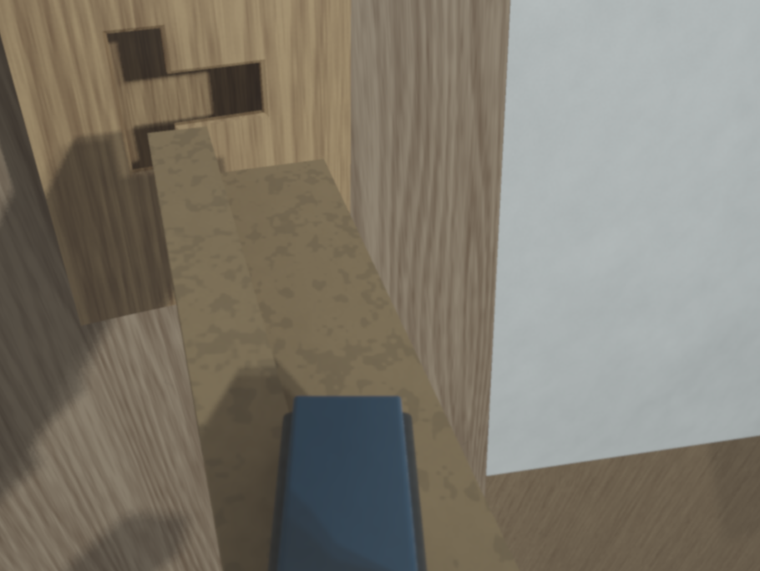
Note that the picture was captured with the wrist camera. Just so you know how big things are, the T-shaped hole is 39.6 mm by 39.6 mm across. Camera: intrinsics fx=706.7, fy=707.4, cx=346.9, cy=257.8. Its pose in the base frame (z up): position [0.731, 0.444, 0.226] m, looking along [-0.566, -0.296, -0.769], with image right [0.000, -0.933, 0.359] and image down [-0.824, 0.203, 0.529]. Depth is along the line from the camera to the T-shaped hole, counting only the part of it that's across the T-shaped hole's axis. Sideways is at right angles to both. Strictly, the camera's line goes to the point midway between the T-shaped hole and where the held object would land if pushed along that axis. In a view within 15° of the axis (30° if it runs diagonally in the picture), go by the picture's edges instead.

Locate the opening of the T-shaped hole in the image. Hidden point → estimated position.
x=194, y=98
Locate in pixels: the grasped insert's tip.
x=243, y=193
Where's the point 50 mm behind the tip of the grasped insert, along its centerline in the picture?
x=295, y=357
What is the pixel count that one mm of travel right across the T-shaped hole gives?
3.6
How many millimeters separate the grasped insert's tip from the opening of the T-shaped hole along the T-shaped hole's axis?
47 mm
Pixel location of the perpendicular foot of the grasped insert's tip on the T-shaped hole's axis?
x=234, y=171
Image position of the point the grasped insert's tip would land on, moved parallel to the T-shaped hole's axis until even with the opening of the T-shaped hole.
x=202, y=118
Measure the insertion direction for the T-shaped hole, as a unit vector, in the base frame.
[0.00, 0.00, -1.00]
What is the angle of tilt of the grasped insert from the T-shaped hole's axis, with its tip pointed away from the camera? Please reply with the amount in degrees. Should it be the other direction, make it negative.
-7
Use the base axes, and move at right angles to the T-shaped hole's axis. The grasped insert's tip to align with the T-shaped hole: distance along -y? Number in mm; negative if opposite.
-2
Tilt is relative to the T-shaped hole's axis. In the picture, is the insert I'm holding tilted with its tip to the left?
No
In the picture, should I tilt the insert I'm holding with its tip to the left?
Yes
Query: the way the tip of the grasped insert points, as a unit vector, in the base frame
[0.15, -0.07, -0.99]
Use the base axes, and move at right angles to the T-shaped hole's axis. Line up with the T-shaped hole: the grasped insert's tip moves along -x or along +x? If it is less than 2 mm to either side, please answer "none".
+x
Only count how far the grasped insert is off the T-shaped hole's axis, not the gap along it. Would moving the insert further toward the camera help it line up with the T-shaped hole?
Yes
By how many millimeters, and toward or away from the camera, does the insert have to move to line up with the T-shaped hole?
6 mm toward the camera.
